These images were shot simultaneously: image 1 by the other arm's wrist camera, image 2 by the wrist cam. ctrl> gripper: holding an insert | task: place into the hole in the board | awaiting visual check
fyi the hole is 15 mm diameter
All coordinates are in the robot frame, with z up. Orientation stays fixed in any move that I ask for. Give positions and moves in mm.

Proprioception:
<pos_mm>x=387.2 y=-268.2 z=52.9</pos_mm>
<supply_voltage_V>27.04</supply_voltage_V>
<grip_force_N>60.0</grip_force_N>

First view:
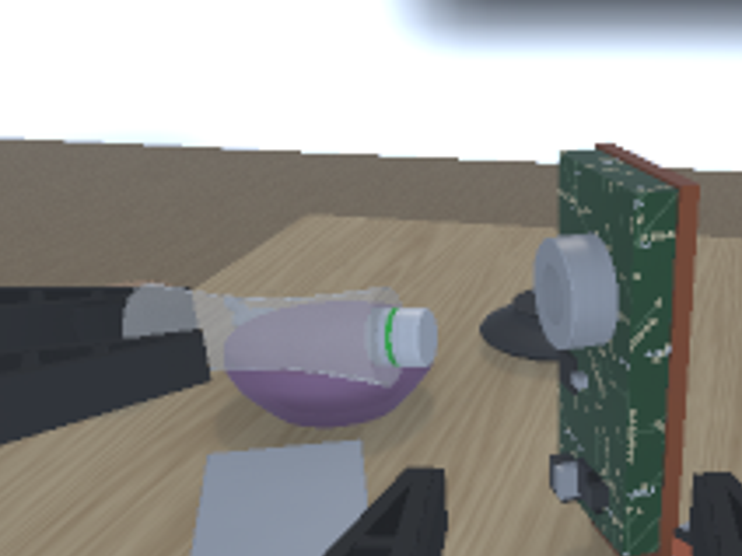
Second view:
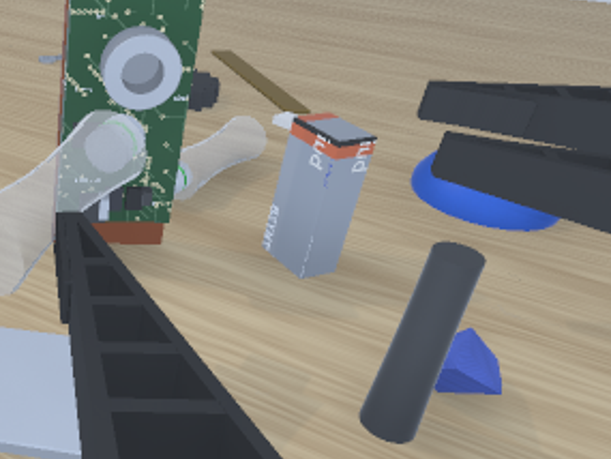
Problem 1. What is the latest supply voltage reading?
27.04 V
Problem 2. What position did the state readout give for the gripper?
x=387.2 y=-268.2 z=52.9
